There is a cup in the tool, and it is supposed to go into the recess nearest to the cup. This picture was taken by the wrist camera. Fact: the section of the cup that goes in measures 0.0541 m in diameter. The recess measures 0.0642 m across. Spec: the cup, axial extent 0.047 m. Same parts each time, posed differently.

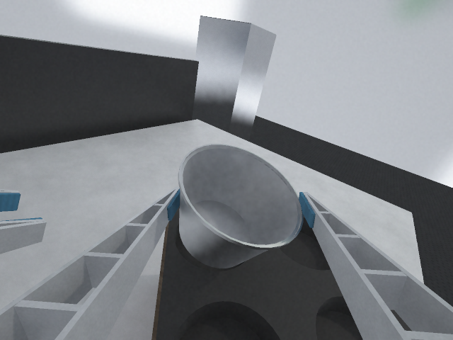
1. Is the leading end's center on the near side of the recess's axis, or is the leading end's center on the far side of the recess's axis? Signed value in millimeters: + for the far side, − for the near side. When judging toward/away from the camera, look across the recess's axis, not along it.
-17

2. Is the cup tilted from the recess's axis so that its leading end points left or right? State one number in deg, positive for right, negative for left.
-12.0
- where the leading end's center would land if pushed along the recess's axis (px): [211, 252]

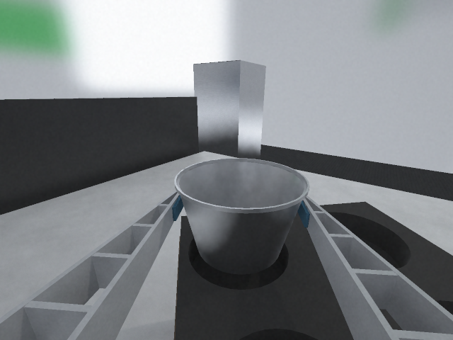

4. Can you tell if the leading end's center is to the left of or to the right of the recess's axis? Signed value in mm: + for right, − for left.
0

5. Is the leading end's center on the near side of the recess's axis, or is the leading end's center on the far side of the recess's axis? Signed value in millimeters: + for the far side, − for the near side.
+4

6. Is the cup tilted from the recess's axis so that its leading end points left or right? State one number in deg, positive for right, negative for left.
0.0
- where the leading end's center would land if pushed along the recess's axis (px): [238, 244]

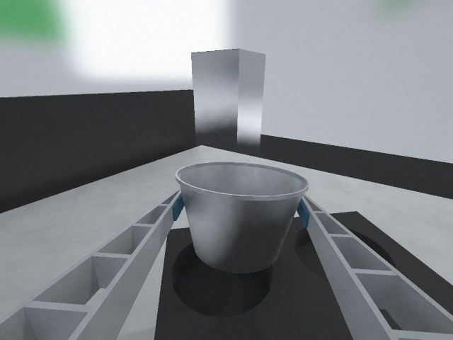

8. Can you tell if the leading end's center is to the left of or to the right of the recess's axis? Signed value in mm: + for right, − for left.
+9

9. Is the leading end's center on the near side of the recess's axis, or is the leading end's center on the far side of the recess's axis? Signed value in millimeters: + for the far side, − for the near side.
+7

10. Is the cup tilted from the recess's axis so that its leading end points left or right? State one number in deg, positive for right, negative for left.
-2.6
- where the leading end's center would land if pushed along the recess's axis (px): [235, 259]

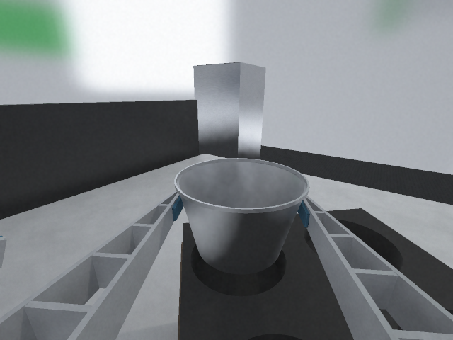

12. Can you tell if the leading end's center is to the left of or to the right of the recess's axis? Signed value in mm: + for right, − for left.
0

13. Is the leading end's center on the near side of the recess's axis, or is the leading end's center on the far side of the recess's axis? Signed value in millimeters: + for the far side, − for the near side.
0

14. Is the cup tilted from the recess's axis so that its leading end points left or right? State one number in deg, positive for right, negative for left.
0.0
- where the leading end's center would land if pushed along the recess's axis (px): [238, 254]

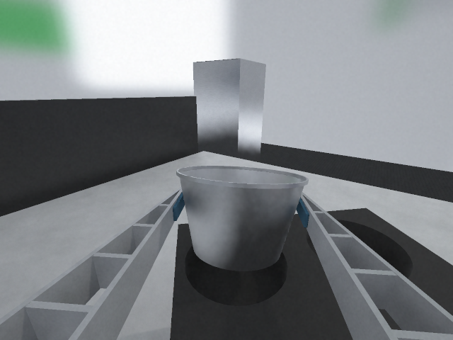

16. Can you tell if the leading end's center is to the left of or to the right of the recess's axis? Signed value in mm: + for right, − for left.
0

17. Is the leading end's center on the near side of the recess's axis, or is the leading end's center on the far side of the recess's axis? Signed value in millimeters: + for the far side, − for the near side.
+2

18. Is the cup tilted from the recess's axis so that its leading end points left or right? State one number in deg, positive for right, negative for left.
-1.9
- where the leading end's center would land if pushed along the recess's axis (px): [236, 256]

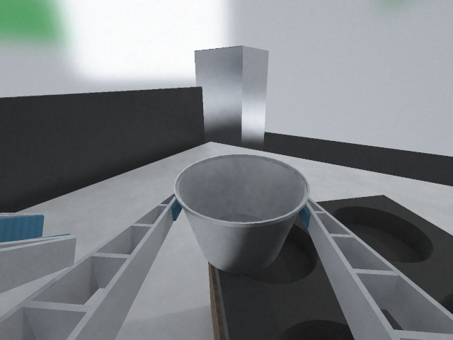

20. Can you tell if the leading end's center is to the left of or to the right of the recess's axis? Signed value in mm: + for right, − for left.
-20

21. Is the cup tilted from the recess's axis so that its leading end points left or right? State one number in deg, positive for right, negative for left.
-0.4
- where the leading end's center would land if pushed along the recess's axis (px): [239, 243]
